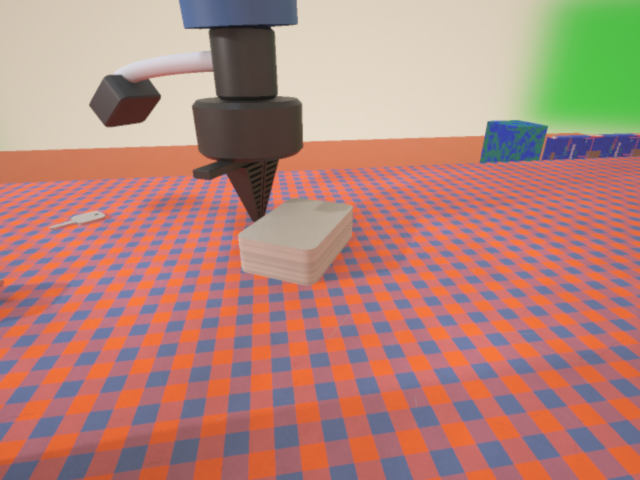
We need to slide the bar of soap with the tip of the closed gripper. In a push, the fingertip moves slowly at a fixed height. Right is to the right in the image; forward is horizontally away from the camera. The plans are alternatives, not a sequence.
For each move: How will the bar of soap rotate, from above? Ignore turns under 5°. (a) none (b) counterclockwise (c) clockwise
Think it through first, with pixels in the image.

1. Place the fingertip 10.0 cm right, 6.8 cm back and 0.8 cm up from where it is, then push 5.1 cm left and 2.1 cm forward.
Center of mass: [301, 235]
Path: [389, 247] to [314, 235]
Looking along the push, its line passes 0.1 cm left of the center of mass.
That leaves almost no lever to turn it.
Answer: a

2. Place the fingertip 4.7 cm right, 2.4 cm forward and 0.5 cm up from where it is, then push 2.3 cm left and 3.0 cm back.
Center of mass: [301, 235]
Path: [313, 204] to [285, 216]
Looking along the push, its line passes 3.4 cm right of the center of mass.
Pushing on the right turns it counterclockwise.
Answer: b

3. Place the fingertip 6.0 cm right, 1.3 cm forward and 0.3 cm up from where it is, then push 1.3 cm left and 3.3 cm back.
Center of mass: [301, 235]
Path: [328, 210] to [313, 225]
The line of the push goes through the center of mass.
That leaves almost no lever to turn it.
Answer: a

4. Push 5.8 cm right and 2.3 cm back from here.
Center of mass: [301, 235]
Path: [258, 220] to [325, 231]
Looking along the push, its line passes 2.5 cm left of the center of mass.
Pushing on the left turns it clockwise.
Answer: c

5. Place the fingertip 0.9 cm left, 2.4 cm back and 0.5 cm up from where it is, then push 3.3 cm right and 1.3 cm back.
Center of mass: [301, 235]
Path: [242, 226] to [282, 233]
The line of the push goes through the center of mass.
That leaves almost no lever to turn it.
Answer: a

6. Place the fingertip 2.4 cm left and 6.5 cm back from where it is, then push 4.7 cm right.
Center of mass: [301, 235]
Path: [208, 256] to [276, 256]
Looking along the push, its line passes 2.3 cm right of the center of mass.
Pushing on the right turns it counterclockwise.
Answer: b

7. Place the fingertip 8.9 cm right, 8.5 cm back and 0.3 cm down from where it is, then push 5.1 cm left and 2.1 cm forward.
Center of mass: [301, 235]
Path: [376, 273] to [298, 258]
Looking along the push, its line passes 2.0 cm left of the center of mass.
Pushing on the left turns it clockwise.
Answer: c

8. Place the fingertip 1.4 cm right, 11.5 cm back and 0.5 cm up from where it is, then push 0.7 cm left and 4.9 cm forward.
Center of mass: [301, 235]
Path: [250, 290] to [253, 250]
Looking along the push, its line passes 3.4 cm left of the center of mass.
Pushing on the left turns it clockwise.
Answer: c
